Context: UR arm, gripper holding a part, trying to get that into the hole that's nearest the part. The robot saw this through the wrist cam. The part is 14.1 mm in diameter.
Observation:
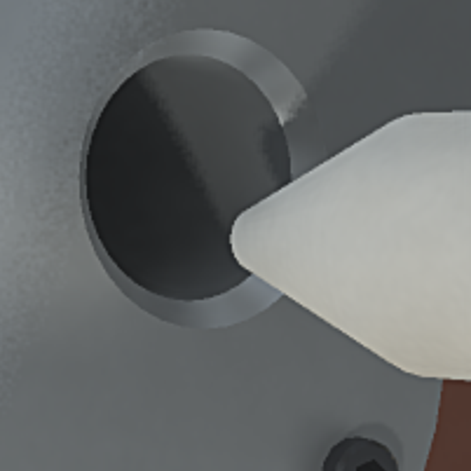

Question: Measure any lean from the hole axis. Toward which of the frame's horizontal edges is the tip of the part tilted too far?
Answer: Toward the bottom edge
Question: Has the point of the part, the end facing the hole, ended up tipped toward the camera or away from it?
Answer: Toward the camera
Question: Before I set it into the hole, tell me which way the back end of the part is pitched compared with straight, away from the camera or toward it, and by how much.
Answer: Away from the camera by 7°
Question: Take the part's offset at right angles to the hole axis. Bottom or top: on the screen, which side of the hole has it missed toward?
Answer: bottom
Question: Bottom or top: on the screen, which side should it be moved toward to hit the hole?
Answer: top
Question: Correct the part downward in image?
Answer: No
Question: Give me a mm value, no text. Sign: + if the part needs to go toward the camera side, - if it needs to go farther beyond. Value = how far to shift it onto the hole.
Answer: 1.2
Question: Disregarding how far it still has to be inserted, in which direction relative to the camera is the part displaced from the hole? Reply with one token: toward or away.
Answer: away
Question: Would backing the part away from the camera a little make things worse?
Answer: Yes
